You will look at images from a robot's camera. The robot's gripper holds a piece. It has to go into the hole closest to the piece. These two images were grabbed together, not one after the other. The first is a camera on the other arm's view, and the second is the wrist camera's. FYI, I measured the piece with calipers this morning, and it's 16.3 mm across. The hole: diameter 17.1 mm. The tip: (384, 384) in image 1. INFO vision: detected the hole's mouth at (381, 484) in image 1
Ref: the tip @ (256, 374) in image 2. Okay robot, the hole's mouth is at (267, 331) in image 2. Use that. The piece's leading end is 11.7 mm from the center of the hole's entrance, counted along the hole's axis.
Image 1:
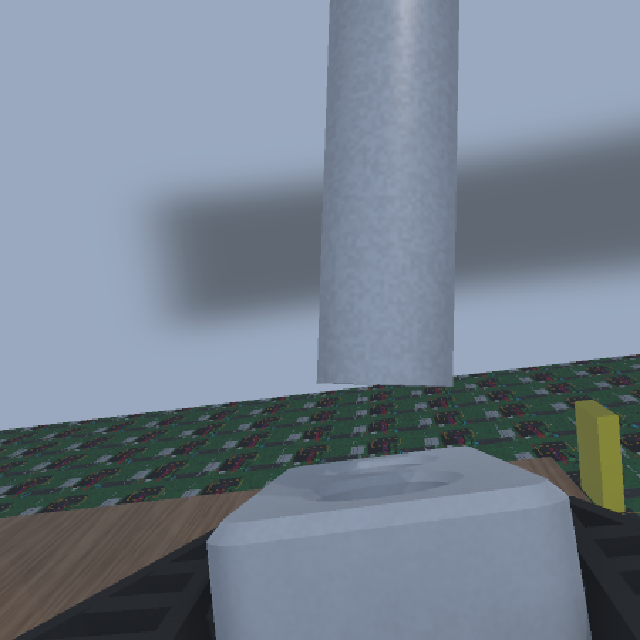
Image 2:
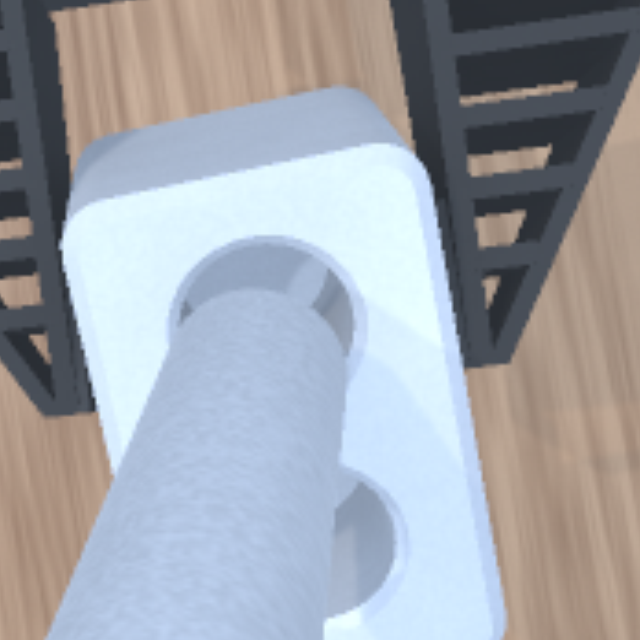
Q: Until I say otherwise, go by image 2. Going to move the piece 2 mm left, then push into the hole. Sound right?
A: Not yet. That move goes the wrong way. Swing the piece's tail end 9.0 degrees right, pivoting on its tip. Shift the piece 2 mm right. Then guide it straight in.
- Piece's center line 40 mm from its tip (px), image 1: (392, 64)
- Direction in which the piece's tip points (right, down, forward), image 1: [-0.03, 1.00, -0.07]
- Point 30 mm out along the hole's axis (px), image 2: (297, 456)
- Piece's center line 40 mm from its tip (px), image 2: (201, 589)
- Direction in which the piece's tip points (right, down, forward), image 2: [0.23, -0.26, 0.94]
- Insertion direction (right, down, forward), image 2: [0.07, -0.26, 0.96]
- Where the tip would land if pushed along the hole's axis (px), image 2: (247, 331)
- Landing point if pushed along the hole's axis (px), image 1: (397, 482)
